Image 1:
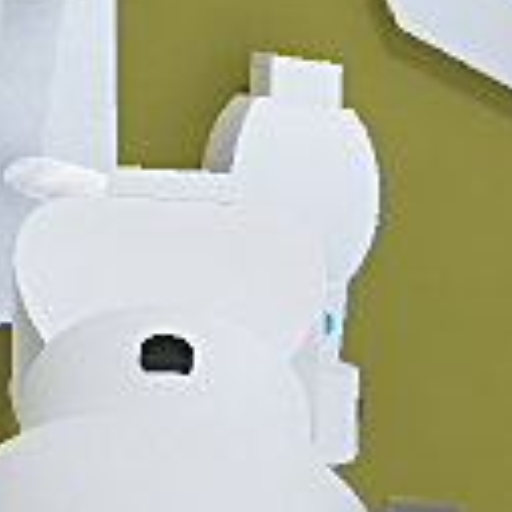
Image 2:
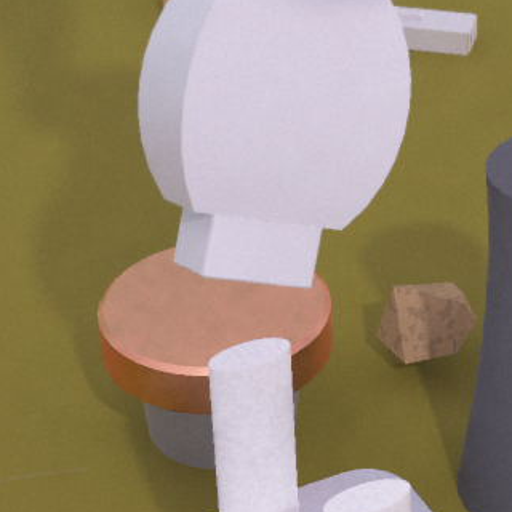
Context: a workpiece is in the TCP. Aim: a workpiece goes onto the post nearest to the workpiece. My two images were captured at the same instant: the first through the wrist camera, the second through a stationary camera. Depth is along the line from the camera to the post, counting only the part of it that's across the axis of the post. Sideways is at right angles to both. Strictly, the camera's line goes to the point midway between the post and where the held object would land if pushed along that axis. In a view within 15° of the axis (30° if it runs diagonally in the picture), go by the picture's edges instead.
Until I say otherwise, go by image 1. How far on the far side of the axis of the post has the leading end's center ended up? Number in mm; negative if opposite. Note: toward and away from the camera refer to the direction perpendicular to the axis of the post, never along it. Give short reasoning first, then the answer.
Image 1: leading end at (169, 207), post at (125, 206)
Image 2: leading end at (242, 275), post at (249, 354)
Let g be the gap along the axis, d the offset away from image 1's camera, and s the offset downward in image 1
s ≈ -1.7 mm
In image 1 it looks 5.5 mm out along the axis: 0.36 g + 0.93 d + 0.01 s = 5.5
In image 2 it looks 10.4 mm out along the axis: 0.81 g - 0.03 d + 0.59 s = 10.4
Solving: g = 14.1 mm, d = 0.5 mm
=> 0.5
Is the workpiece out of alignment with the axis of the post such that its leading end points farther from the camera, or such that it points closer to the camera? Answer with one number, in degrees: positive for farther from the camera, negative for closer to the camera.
17
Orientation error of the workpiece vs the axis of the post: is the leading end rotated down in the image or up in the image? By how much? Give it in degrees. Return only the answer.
up, 24°
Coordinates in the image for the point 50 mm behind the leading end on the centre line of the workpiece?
(163, 482)
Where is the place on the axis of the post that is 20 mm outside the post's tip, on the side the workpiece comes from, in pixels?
(180, 226)
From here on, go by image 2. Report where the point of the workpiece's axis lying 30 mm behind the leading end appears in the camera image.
(283, 53)
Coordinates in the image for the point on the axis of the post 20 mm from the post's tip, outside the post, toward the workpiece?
(241, 231)
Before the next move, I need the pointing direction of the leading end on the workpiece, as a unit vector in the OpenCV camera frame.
[-0.19, 0.97, 0.13]
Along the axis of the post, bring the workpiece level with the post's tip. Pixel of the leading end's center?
(247, 361)
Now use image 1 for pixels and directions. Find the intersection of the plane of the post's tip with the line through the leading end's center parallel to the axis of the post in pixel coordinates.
(131, 194)
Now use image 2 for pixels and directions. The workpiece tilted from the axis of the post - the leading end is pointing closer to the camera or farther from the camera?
closer
